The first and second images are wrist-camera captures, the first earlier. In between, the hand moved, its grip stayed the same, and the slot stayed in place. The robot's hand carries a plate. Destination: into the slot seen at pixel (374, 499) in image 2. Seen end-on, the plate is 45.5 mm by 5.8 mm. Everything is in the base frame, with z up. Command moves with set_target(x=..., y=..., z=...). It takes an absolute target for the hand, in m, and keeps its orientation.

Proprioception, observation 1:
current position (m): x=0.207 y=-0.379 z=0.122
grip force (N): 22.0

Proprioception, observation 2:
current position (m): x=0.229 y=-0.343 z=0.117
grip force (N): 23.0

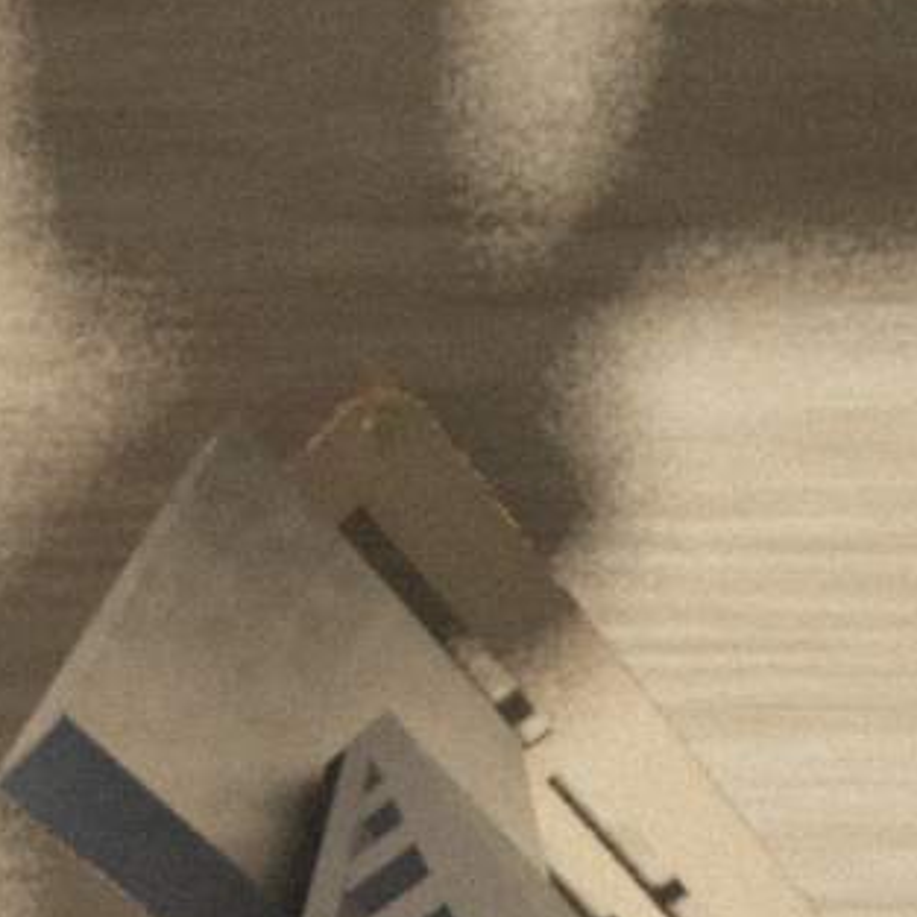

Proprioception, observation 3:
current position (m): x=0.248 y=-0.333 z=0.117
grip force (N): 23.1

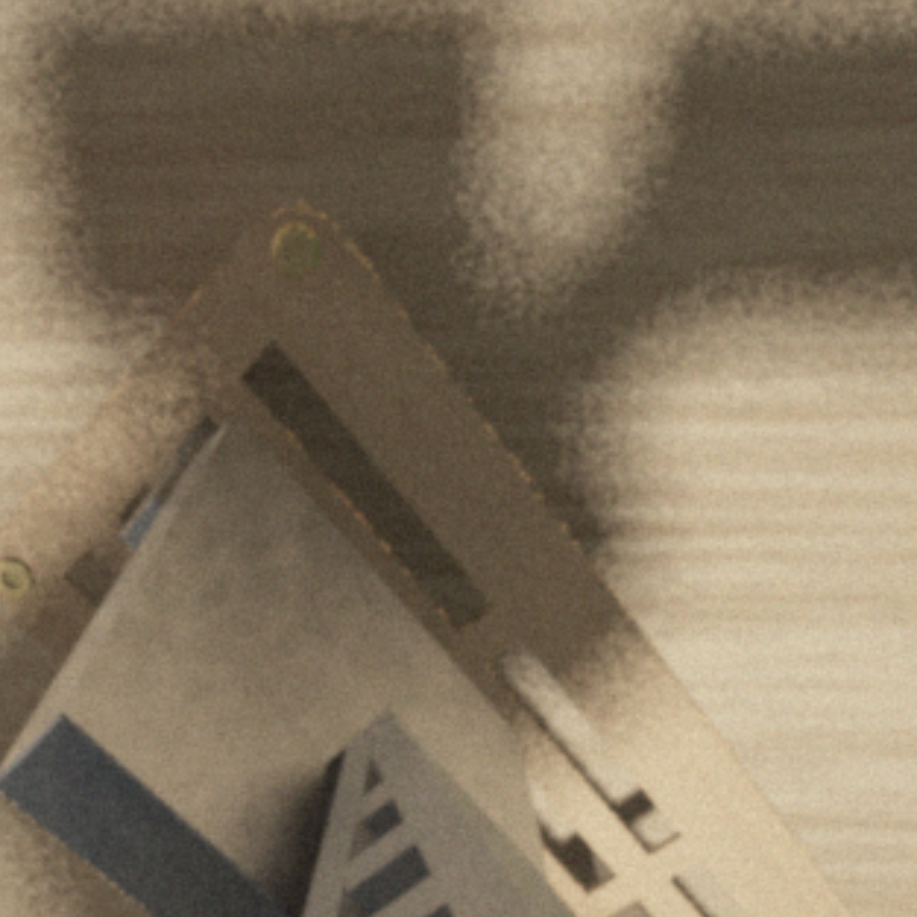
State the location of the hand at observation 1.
x=0.207 y=-0.379 z=0.122

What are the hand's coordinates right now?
x=0.248 y=-0.333 z=0.117

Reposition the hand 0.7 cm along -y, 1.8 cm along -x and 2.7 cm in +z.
set_target(x=0.230, y=-0.340, z=0.144)
